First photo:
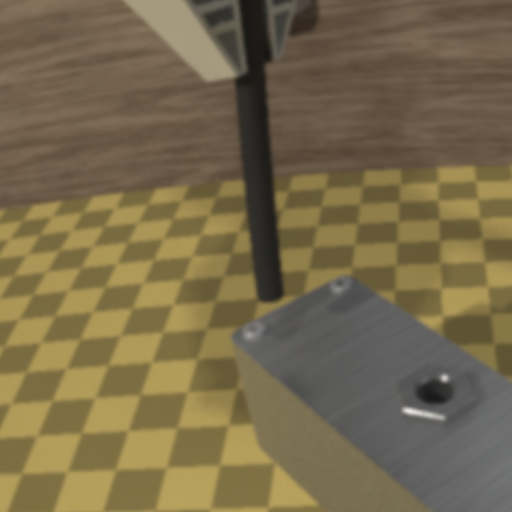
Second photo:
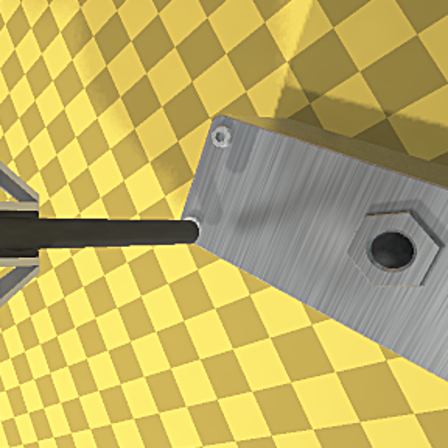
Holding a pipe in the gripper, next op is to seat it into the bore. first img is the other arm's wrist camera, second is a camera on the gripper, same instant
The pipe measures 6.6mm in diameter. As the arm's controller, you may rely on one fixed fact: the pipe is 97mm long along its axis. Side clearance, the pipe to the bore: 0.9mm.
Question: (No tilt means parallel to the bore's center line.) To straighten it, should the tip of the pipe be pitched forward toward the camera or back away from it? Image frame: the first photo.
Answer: The tip should be pitched back away from the camera.
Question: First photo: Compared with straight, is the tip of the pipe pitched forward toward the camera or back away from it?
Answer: The tip is pitched forward toward the camera.
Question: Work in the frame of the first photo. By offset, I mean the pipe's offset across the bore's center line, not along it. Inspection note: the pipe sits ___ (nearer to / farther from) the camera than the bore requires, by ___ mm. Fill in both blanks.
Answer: Farther from, 28.3 mm
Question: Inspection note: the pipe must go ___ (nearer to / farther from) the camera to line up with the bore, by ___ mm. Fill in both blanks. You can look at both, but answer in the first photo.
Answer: Nearer to, 28.3 mm
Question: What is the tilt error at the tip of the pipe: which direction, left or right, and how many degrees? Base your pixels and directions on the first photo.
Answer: Left, 3°
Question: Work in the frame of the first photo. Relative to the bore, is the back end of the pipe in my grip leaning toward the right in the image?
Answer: Yes
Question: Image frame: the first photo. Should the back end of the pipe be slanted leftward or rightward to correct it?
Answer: It should be slanted leftward.
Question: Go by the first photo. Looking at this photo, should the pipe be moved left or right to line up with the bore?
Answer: It should be moved right.
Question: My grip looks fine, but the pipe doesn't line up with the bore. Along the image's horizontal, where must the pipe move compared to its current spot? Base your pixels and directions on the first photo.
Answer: To the right of it.
